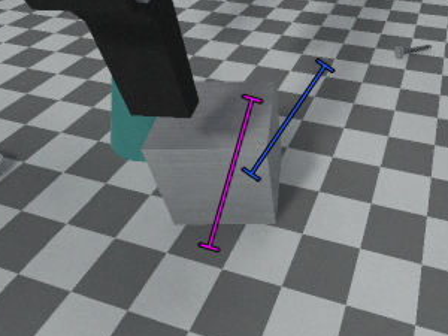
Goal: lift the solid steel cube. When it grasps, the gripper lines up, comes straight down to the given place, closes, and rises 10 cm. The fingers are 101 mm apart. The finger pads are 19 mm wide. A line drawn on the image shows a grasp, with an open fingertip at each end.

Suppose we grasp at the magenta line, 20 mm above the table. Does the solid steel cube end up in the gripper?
Yes
